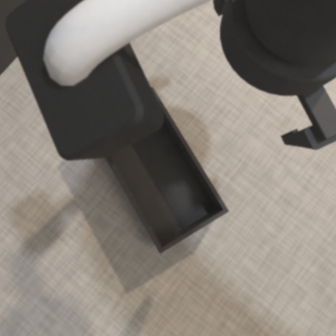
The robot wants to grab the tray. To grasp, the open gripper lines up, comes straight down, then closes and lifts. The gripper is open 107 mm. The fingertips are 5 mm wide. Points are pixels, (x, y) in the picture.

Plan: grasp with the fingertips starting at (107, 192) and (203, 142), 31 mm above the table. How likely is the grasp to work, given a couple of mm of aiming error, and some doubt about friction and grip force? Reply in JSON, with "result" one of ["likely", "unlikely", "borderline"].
{"result": "borderline"}
